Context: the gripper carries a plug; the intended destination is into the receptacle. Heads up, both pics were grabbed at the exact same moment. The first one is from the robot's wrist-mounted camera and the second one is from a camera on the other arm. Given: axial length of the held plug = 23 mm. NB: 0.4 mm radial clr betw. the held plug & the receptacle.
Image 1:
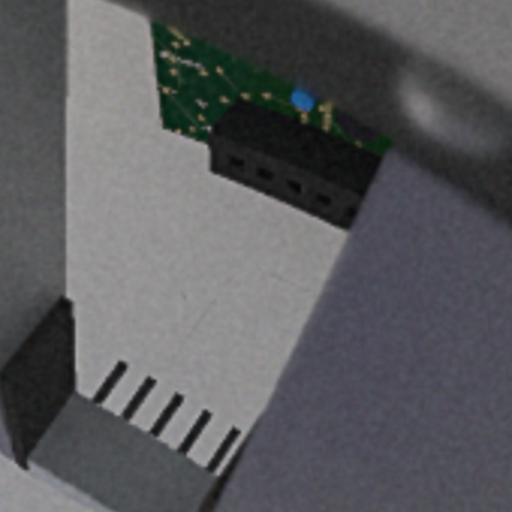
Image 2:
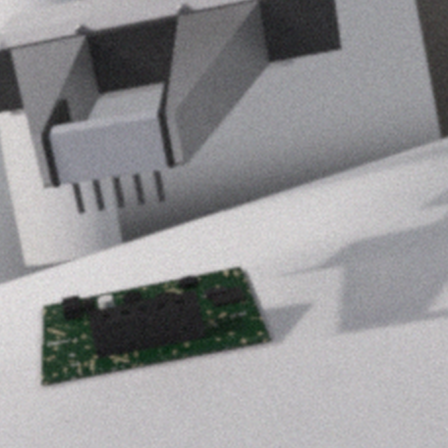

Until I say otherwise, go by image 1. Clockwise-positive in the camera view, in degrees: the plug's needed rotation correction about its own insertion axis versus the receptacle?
-9°

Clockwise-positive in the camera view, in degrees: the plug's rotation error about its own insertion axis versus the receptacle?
9°

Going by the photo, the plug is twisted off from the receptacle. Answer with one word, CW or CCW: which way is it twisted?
CW

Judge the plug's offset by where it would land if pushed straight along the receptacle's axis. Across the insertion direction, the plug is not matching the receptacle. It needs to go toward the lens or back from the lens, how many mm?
Toward the lens, 13.8 mm.

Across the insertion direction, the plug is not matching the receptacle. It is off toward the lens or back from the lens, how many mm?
Back from the lens, 13.8 mm.
